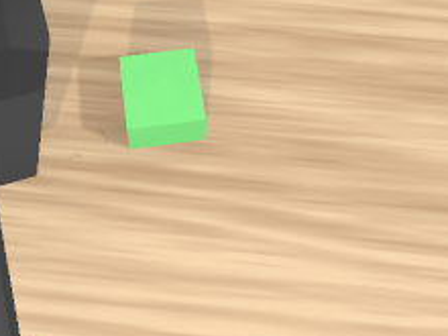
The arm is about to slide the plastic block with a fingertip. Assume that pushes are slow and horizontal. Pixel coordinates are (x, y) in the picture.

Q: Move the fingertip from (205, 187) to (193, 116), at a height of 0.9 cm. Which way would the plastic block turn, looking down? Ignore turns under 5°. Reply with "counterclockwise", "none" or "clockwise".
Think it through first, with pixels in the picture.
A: In the picture, it goes mostly up.
The center of mass is at (162, 98).
The push's line passes right of the center of mass.
Pushing up, right of the center of mass, turns it counterclockwise.
Answer: counterclockwise
